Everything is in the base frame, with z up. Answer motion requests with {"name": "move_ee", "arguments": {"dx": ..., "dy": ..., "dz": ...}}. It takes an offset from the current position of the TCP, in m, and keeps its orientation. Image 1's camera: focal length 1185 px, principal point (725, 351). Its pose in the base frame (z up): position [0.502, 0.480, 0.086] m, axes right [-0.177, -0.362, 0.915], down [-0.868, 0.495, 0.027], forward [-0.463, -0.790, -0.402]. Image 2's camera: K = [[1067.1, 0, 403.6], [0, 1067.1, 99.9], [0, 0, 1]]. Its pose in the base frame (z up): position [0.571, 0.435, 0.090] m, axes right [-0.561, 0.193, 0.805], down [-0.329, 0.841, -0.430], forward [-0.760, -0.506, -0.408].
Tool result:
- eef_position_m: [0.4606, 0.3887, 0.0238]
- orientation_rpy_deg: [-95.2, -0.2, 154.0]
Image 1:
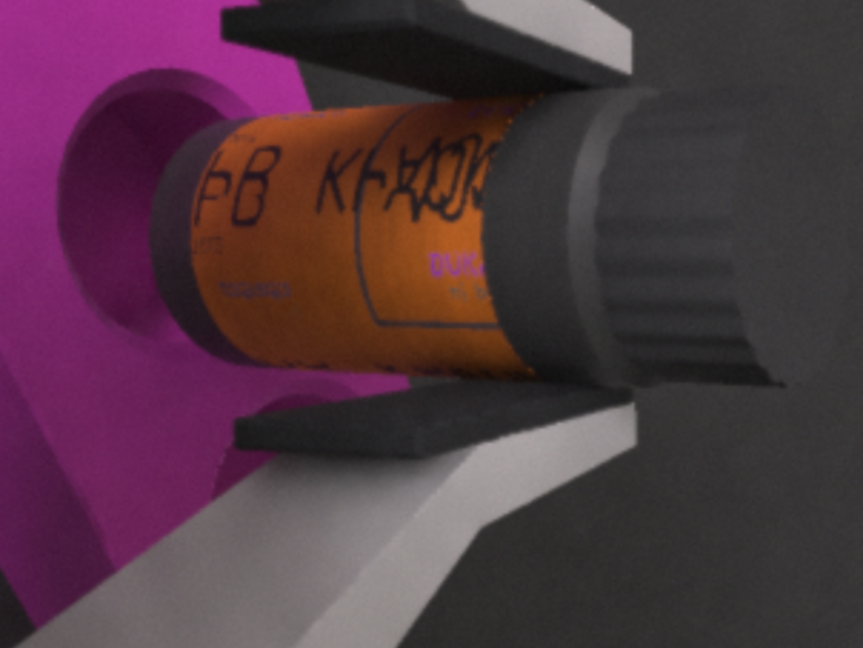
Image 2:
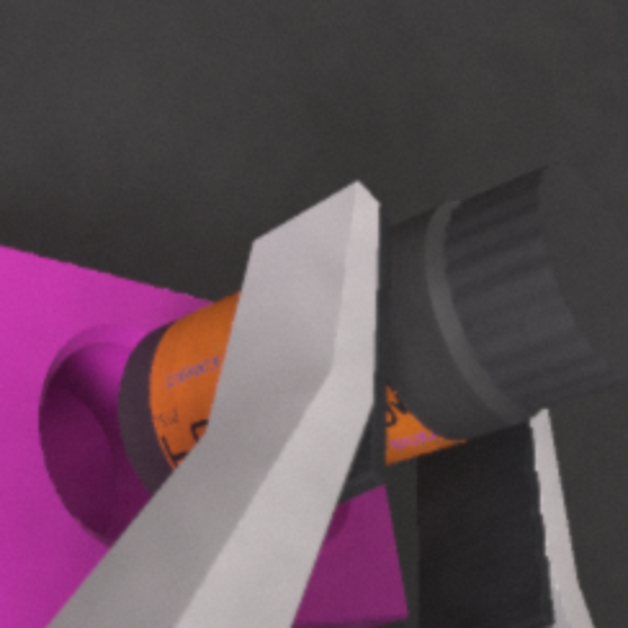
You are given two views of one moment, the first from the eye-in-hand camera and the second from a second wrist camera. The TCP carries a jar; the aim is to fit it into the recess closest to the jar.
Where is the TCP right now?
[0.4606, 0.3887, 0.0238]
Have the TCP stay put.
{"name": "move_ee", "arguments": {"dx": 0.0000, "dy": 0.0000, "dz": 0.0000}}
